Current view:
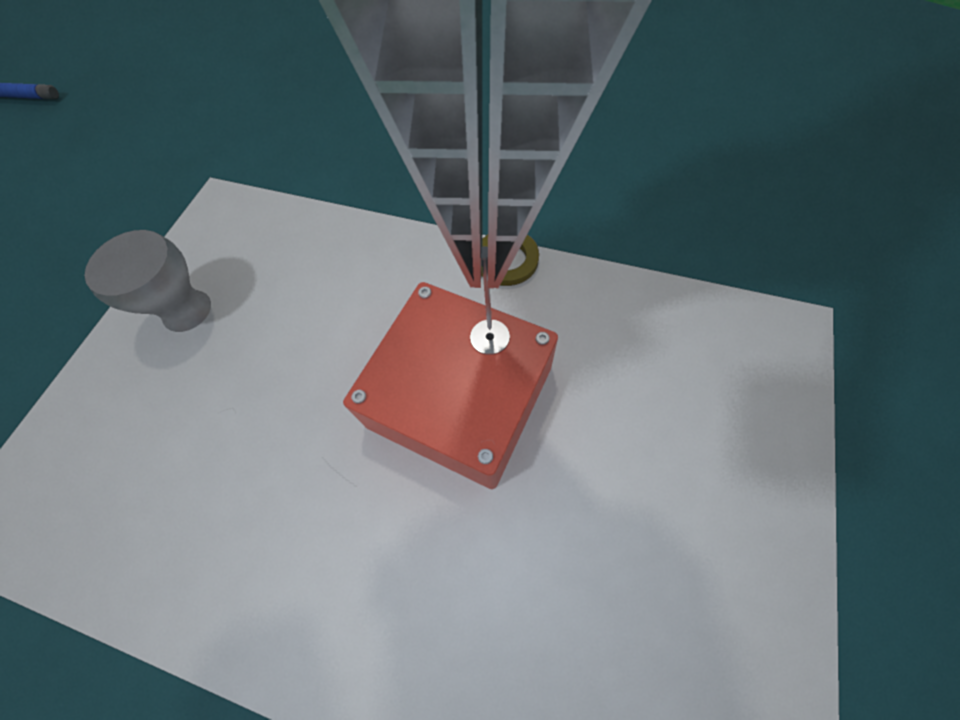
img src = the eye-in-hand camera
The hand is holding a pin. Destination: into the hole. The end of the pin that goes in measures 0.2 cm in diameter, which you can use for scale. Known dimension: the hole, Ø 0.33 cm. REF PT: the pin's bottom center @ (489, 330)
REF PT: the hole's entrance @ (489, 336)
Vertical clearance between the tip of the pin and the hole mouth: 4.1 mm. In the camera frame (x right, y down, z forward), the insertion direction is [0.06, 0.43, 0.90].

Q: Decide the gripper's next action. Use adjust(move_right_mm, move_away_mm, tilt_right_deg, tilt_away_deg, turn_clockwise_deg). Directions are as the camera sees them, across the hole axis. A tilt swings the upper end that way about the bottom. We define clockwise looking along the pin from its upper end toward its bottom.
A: adjust(-0.2, -0.4, 0, 0, 0)
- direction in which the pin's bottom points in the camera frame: [0.06, 0.42, 0.90]
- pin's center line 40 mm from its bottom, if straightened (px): (485, 266)
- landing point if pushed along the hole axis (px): (490, 335)
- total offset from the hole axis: 0.5 mm
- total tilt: 0 degrees
